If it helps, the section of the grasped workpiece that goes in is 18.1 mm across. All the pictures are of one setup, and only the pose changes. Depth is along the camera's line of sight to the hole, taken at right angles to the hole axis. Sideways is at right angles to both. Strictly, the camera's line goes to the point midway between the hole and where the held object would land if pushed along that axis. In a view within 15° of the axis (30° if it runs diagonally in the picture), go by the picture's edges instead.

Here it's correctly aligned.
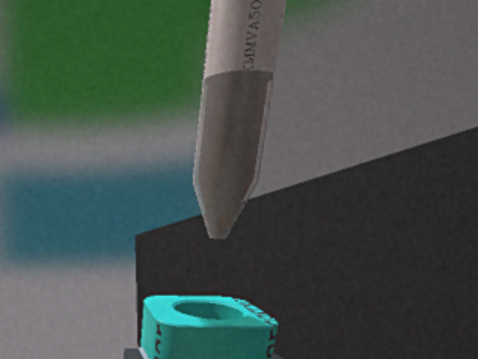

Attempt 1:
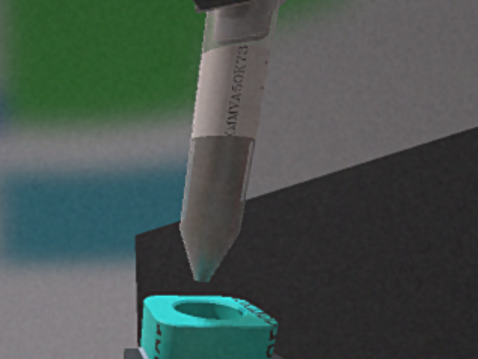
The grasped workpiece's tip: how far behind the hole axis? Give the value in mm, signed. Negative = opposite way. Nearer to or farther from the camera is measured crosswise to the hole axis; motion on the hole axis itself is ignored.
4.8
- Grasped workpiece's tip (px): (201, 280)
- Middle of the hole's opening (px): (208, 308)
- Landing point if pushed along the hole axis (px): (198, 303)

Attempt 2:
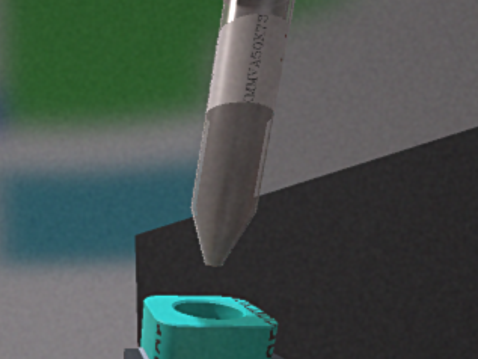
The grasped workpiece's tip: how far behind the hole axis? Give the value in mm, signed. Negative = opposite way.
-5.7
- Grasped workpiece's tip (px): (213, 265)
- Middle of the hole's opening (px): (208, 308)
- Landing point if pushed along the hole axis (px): (207, 313)

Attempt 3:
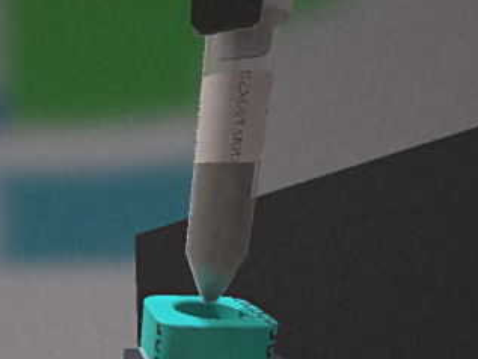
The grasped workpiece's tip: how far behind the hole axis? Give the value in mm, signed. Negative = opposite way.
1.9
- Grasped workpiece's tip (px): (209, 303)
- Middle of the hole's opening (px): (208, 308)
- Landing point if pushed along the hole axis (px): (209, 307)

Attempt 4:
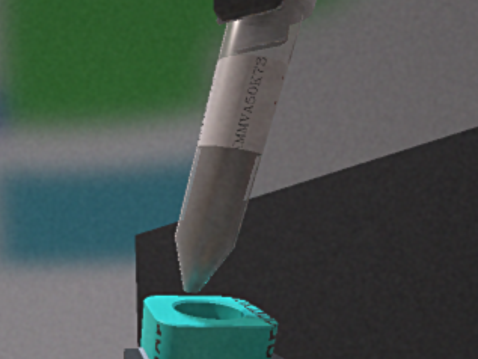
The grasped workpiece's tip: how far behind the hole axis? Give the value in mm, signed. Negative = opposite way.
0.5
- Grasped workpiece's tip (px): (190, 291)
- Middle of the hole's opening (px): (208, 308)
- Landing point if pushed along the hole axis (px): (189, 306)

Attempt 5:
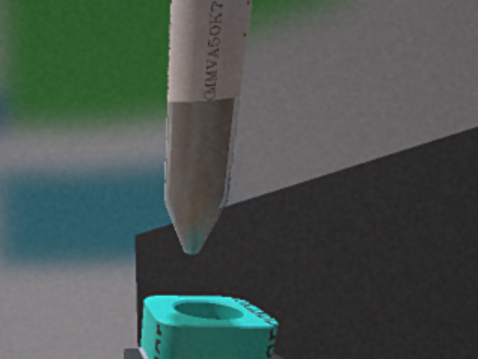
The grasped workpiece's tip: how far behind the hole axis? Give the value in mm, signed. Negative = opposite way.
0.9
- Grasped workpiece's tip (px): (191, 251)
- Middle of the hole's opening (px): (208, 308)
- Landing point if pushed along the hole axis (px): (185, 305)

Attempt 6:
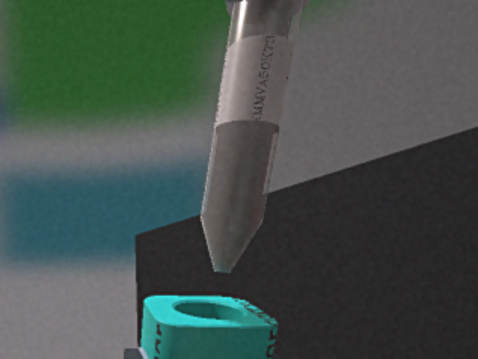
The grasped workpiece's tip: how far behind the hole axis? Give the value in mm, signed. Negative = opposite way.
2.9
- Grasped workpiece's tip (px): (221, 272)
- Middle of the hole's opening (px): (208, 308)
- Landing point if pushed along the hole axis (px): (217, 307)

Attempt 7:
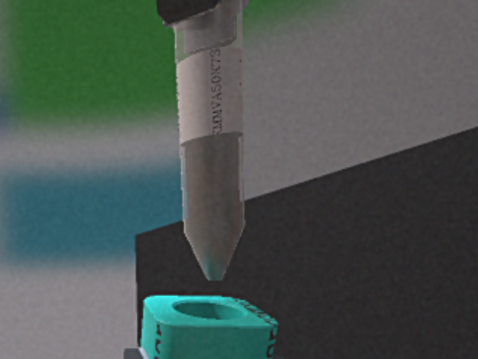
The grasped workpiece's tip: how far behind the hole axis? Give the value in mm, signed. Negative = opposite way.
4.7
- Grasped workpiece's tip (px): (215, 279)
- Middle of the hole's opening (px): (208, 308)
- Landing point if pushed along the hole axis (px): (211, 305)
